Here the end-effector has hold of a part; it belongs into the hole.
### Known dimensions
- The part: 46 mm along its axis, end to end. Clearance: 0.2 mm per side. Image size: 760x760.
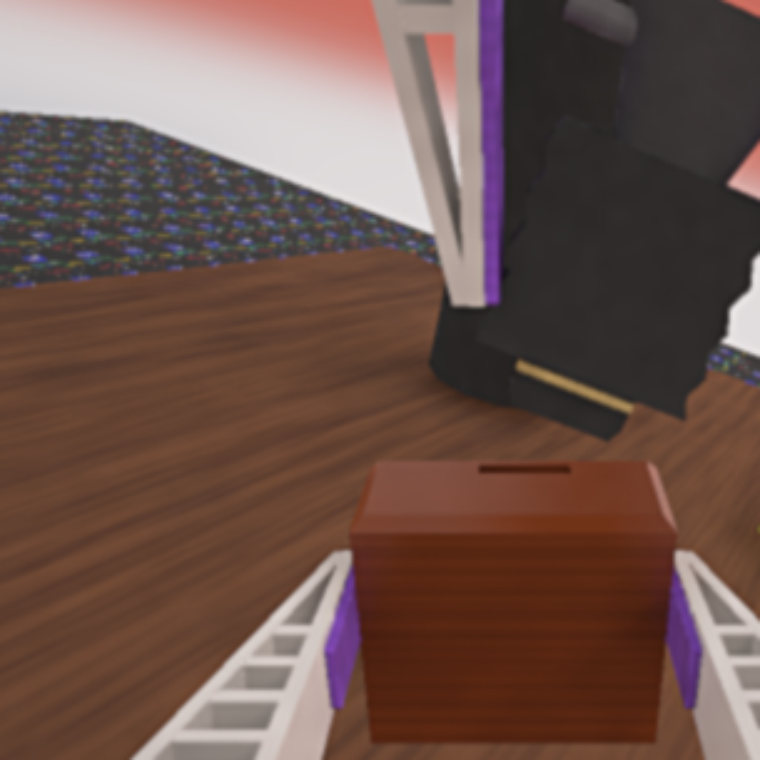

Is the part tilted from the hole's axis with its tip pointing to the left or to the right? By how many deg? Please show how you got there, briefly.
Tip at [560, 420]
30 mm back along its center line: [663, 175]
If it were straight, that would be at [567, 156]
The difference has a component of 97.4 px to the right
At about 9.22 px/mm, that's 97.4 / 9.22 = 10.6 mm
Its back end leans asin(10.6 / 30) = 21° that way, so its tip points to the left
So: 21 degrees left

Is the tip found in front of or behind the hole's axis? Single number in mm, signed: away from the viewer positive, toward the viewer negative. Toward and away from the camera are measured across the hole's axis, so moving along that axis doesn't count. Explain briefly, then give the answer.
Tip at [560, 420], hole at [524, 468]
Gap along the axis ≈ 20.7 mm
Pushed straight in, it lands at [556, 564]
Its miss has a component of 94.6 px toward the viewer
Scale that way ≈ 2.9 px/mm
Offset = 94.6 / 2.9 = 32.6 mm
So: -32.6

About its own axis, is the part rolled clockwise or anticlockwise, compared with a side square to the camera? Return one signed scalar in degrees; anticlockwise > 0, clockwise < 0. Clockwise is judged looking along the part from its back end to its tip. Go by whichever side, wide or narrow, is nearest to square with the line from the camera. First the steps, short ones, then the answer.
Across its tip, its midline runs from [512, 402] to [607, 438]
Square to the camera, that would run from [512, 400] to [607, 440]
So it's rolled about 7° anticlockwise
So: 7

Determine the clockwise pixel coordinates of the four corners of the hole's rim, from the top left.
[479, 464], [569, 464], [570, 472], [478, 472]
